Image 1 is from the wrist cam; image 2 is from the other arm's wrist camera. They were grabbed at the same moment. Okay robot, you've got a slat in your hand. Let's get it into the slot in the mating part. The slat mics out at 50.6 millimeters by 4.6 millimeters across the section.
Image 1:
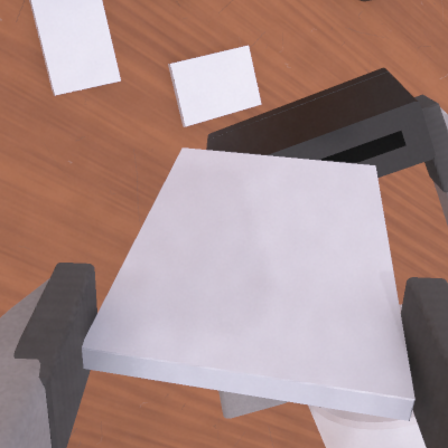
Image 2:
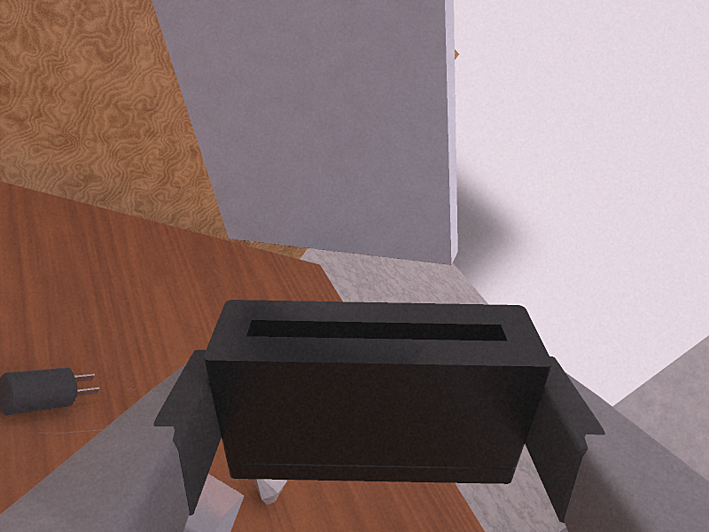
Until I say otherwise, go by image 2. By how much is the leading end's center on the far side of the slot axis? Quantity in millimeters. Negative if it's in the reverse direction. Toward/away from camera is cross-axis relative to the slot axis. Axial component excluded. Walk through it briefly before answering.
Image 2: leading end at (332, 245), slot at (376, 330)
Image 1: leading end at (275, 163), slot at (316, 168)
Let g be the gap along the axis, d the offset away from image 2's camera, and s the offset to the right in image 2
s ≈ -9.3 mm
In image 2 it looks 16.7 mm out along the axis: 0.76 g + 0.64 d + 0.04 s = 16.7
In image 1 it looks -4.4 mm out along the axis: 0.43 g - 0.9 d - 0.04 s = -4.4
Solving: g = 12.8 mm, d = 11.4 mm
So: 11.4
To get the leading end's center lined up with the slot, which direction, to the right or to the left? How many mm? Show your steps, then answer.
Leading end at (332, 245), slot at (376, 330)
Gap along the axis ≈ 12.8 mm
Pushed straight in, it lands at (333, 295)
Its miss has a component of 44.0 px to the left
Scale that way ≈ 4.75 px/mm
Offset = 44.0 / 4.75 = 9.3 mm
So: right, 9.3 mm
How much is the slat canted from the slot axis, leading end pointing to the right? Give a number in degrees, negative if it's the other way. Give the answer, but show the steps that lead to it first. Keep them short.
Leading end at (332, 245)
30 mm back along its center line: (304, 93)
If it were straight, that would be at (331, 92)
The difference has a component of 26.8 px to the left
At about 5.87 px/mm, that's 26.8 / 5.87 = 4.6 mm
Its rear end leans asin(4.6 / 30) = 9° that way, so its leading end points to the right
So: 9
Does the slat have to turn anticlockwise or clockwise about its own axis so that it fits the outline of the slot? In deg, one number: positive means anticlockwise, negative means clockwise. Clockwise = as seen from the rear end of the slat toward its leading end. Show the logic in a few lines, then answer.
Across its leading end, its midline runs from (235, 234) to (454, 259)
Matched to the slot, that would run from (214, 259) to (456, 231)
So it's rolled about 24° clockwise
So: 24
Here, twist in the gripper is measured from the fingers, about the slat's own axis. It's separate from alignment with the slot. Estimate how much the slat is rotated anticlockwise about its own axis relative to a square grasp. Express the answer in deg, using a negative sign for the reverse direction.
0
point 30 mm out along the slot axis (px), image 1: (333, 220)
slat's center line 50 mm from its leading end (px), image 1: (255, 282)
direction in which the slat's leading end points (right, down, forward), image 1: [0.19, -0.43, 0.88]
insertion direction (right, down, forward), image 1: [0.05, -0.38, 0.92]
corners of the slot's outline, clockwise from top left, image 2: (251, 320), (500, 324), (507, 341), (246, 336)
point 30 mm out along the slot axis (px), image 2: (384, 190)
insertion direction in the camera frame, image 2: [-0.01, 0.84, 0.55]
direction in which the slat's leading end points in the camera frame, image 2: [0.14, 0.83, 0.54]
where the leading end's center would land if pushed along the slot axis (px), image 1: (272, 145)
